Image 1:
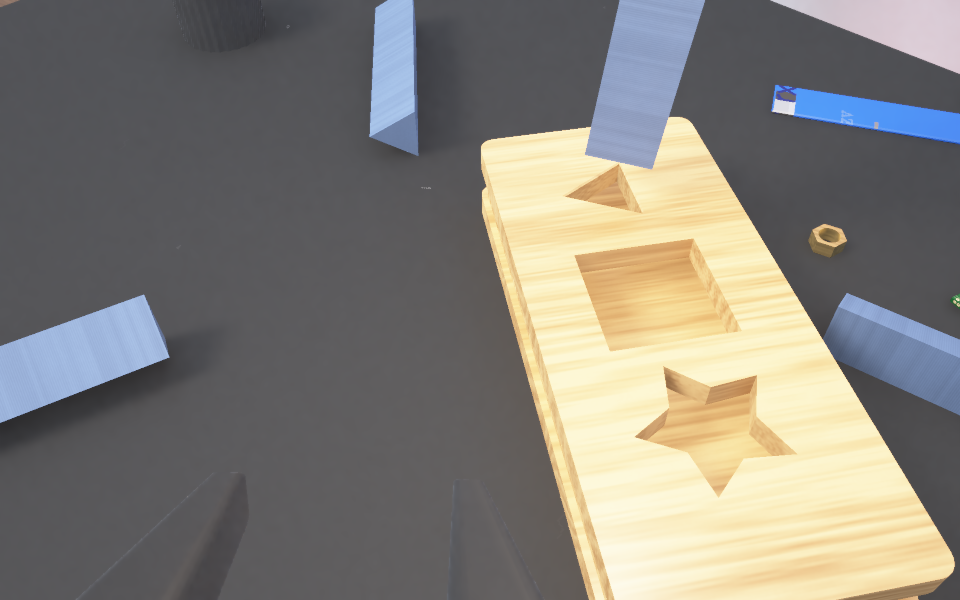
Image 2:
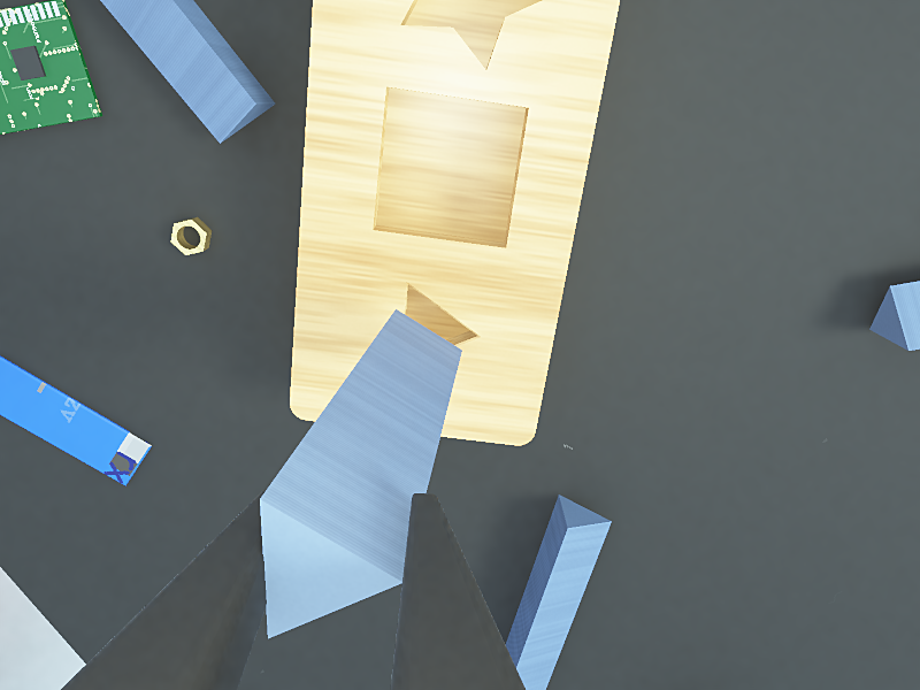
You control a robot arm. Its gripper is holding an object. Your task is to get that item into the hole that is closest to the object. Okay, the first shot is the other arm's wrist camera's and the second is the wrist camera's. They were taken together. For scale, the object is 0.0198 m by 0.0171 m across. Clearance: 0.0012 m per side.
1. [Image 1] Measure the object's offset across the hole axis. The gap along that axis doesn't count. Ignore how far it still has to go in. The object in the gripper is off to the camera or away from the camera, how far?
Away from the camera, 0.9 mm.

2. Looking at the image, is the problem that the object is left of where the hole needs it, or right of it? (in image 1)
It's right of it.

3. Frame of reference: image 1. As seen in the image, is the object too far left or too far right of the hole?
Too far right

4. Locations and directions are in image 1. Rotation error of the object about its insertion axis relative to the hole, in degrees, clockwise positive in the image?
-5.9

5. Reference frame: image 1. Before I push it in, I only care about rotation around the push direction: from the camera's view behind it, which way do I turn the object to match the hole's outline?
Clockwise

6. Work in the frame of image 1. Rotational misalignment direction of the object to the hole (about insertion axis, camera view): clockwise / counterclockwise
counterclockwise

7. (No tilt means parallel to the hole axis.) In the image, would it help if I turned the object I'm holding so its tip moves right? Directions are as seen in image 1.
Yes

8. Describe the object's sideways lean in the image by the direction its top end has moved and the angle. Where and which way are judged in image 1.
Right, 5.7°

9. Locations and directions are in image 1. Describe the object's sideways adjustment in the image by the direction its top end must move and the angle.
Left, 5.7°
